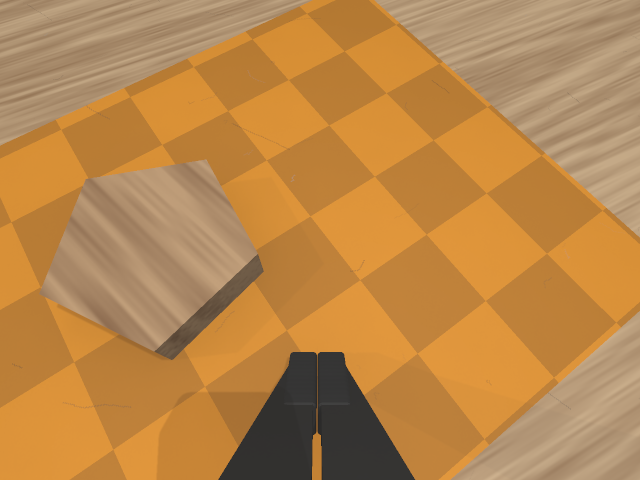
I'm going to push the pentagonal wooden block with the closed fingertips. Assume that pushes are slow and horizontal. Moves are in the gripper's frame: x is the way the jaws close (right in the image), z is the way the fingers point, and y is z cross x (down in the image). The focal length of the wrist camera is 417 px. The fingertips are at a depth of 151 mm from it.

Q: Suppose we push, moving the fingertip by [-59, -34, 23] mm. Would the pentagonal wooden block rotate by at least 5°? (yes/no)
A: no
